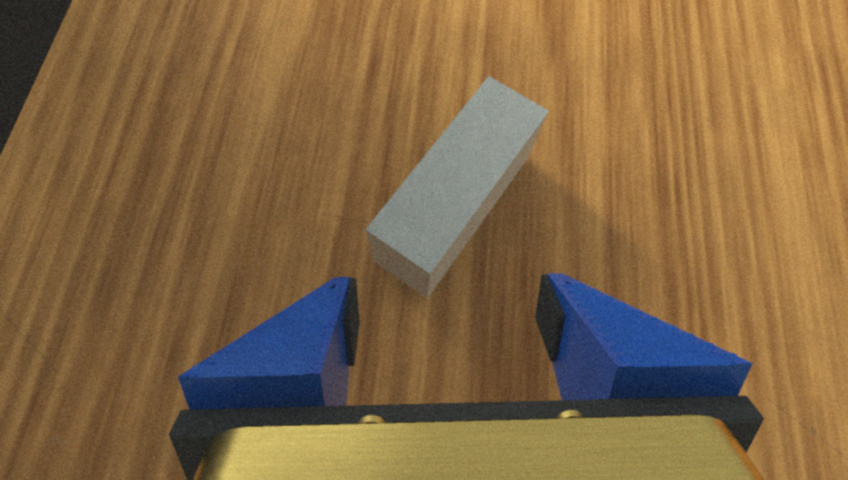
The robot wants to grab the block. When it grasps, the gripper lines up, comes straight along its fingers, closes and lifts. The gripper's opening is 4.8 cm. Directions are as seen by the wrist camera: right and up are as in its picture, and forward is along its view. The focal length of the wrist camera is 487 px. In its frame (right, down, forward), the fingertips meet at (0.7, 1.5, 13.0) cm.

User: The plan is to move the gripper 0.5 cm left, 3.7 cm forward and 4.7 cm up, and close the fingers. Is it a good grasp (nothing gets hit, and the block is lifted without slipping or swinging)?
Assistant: No

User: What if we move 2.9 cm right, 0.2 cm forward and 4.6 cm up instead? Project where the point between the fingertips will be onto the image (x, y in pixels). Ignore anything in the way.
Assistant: (553, 128)

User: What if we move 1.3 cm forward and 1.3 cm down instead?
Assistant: (446, 337)
